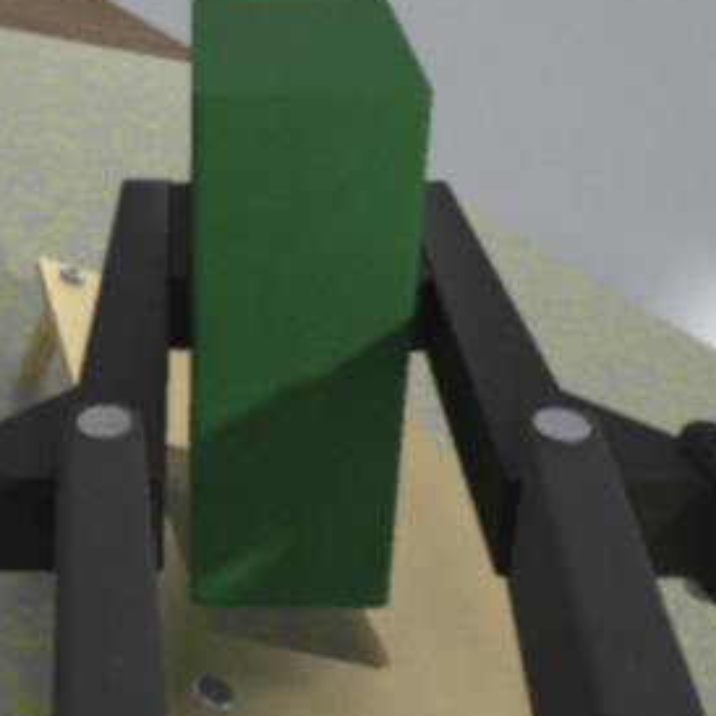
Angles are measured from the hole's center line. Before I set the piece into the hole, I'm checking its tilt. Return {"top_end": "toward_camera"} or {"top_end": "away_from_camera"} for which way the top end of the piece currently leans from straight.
{"top_end": "toward_camera"}

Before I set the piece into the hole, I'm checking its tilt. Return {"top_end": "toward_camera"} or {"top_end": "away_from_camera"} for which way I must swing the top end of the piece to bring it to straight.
{"top_end": "away_from_camera"}

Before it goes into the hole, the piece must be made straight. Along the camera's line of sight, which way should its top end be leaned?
Away from the camera

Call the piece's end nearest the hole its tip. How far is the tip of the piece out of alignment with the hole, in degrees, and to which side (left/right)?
19 degrees, right

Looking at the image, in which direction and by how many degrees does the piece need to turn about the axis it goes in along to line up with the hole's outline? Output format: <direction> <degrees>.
counterclockwise 12

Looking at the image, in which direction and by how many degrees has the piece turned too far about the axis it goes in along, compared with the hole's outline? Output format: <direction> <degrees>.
clockwise 12
